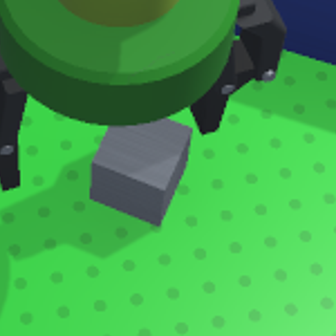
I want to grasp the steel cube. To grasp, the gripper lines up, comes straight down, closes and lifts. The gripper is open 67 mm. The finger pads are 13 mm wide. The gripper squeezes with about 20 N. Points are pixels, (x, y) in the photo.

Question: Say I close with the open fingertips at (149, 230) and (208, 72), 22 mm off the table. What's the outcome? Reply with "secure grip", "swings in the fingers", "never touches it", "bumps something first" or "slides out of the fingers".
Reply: secure grip
